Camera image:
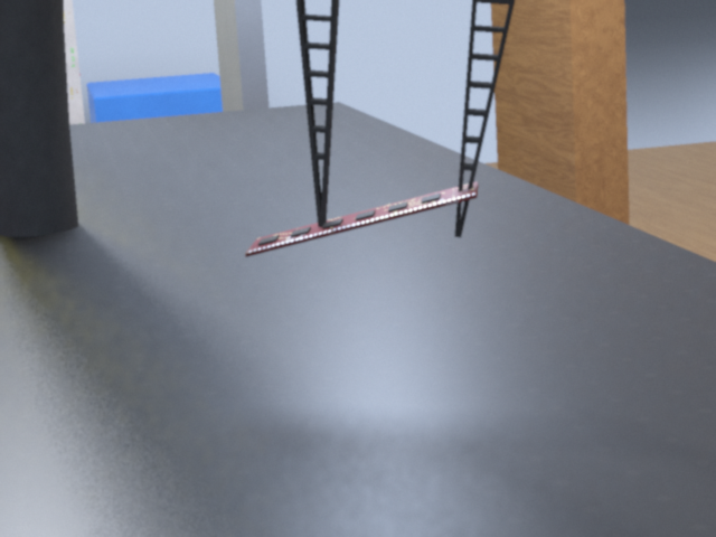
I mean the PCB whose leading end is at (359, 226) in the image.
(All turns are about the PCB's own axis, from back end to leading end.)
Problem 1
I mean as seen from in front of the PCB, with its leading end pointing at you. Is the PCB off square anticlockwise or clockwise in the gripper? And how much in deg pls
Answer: 18.9 degrees anticlockwise
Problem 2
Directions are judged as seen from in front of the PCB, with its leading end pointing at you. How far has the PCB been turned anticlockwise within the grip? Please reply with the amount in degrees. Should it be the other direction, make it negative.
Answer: 18.9
